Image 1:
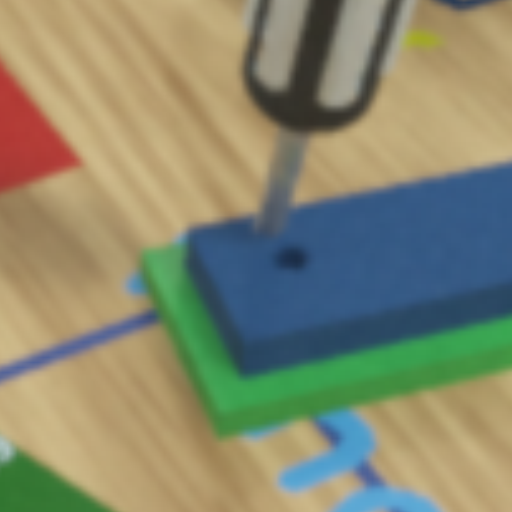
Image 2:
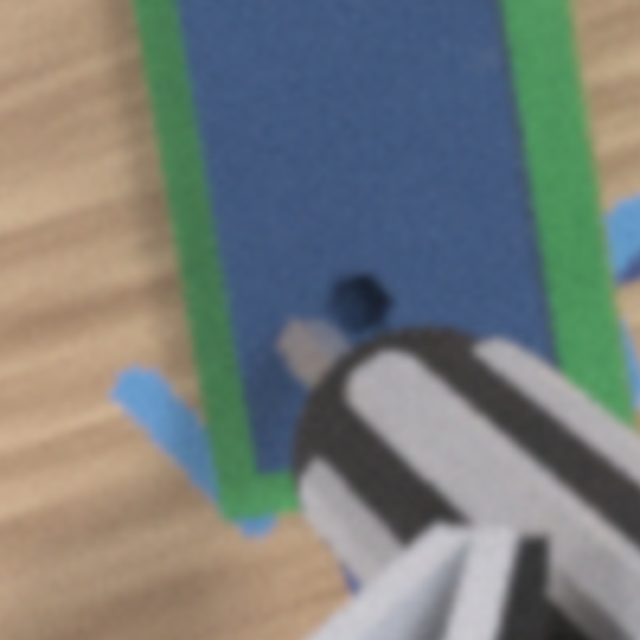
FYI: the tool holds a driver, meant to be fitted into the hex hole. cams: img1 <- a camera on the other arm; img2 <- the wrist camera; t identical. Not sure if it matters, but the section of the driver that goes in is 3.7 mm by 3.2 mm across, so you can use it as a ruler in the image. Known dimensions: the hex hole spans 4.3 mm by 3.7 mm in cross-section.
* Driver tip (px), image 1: (269, 225)
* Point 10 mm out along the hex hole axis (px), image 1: (297, 193)
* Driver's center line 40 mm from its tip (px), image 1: (319, 42)
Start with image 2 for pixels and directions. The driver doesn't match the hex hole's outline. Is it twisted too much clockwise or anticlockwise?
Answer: clockwise
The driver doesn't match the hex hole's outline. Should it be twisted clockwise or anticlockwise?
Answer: anticlockwise
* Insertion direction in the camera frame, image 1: [-0.07, 0.75, 0.66]
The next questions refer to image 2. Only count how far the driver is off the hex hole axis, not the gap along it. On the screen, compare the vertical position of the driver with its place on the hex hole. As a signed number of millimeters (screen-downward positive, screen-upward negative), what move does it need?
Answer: -2.0 mm
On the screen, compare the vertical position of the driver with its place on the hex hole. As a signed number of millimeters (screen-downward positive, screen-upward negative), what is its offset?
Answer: +2.0 mm
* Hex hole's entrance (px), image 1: (290, 256)
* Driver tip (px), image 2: (304, 342)
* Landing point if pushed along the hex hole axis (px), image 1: (268, 240)
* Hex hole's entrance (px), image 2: (358, 304)
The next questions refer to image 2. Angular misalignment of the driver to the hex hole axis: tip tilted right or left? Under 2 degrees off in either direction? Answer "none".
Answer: Left
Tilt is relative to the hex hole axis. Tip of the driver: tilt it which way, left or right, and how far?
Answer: 19.4° to the right
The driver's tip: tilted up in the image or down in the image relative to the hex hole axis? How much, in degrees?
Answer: Up, 1.0 degrees
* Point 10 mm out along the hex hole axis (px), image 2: (336, 332)
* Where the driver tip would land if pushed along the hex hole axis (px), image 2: (310, 335)
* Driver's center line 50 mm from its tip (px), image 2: (490, 518)
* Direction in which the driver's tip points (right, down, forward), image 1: [-0.12, 0.48, 0.87]
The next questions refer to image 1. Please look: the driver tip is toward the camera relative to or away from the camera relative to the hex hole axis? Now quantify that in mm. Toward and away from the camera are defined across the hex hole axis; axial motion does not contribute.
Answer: Away, 2.4 mm
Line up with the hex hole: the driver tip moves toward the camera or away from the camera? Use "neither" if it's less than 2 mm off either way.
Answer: Toward
